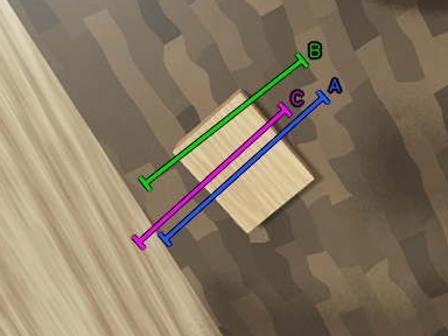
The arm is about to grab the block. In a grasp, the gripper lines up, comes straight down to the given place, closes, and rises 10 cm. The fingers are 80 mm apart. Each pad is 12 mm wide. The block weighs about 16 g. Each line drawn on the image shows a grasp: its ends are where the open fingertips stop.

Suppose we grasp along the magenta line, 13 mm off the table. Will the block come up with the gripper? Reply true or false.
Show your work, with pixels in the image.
Open fingertips: (138, 242) and (285, 109)
Way in: clear.
The fingers overlap it by 6 mm from their tips.
Width at the pads: 34 mm
Once gripped, the pads press on it head-on.
Weight: about 16 g
Center of mass: (243, 160), 5 mm horizontally from the middle of where it's gripped
The pads can hold that.
Answer: true
